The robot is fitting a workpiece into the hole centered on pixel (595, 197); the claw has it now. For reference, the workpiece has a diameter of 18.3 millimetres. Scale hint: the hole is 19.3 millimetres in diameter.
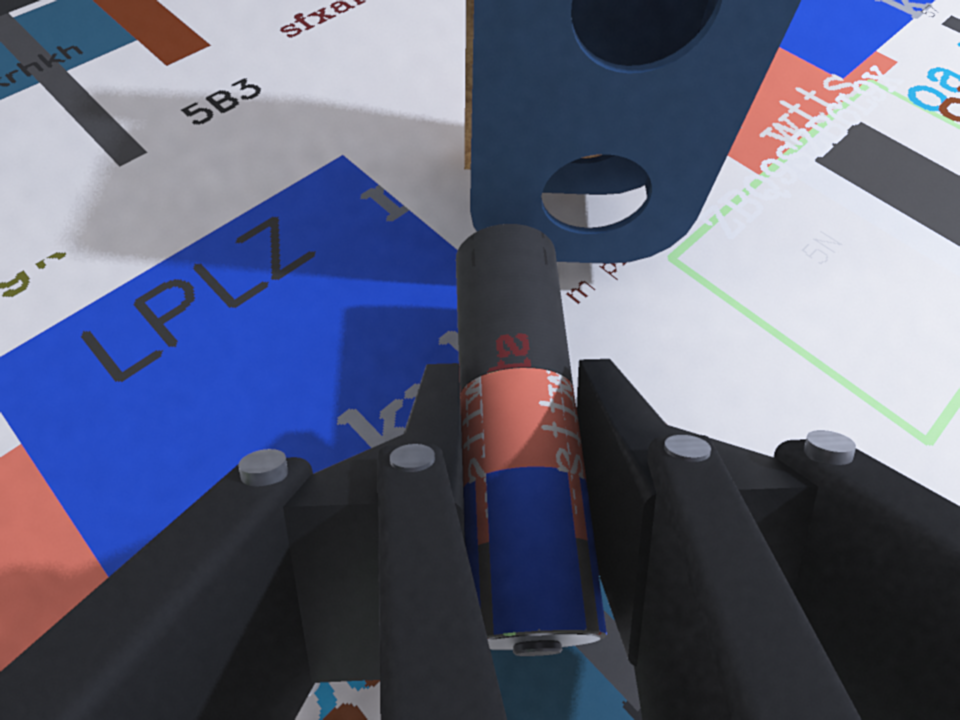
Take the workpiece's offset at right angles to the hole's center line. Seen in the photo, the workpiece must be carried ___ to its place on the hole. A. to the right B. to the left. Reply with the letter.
A
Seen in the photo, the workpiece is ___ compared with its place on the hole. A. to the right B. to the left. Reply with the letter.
B
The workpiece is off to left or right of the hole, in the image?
Left
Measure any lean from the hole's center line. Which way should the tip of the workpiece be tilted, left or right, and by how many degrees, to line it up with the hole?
Right, 4 degrees
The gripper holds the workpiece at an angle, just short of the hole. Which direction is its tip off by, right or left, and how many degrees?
Left, 4 degrees
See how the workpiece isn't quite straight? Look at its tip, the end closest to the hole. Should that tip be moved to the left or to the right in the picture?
Right
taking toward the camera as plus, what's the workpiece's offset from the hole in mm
-6.7 mm
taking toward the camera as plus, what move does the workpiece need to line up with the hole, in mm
+6.7 mm
